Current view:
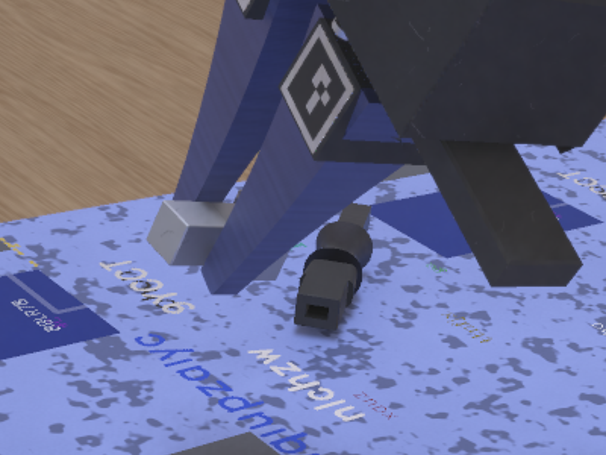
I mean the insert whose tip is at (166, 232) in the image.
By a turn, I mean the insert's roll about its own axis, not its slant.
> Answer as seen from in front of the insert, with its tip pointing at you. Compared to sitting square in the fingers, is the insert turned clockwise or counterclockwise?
counterclockwise

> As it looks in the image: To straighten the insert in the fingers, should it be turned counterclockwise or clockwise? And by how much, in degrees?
clockwise, 17 deg

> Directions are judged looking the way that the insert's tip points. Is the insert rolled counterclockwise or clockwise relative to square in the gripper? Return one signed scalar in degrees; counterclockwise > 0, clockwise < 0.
-17

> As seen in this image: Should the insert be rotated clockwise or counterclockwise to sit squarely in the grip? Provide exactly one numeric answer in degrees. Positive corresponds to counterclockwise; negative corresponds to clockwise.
-17

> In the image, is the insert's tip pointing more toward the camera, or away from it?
toward
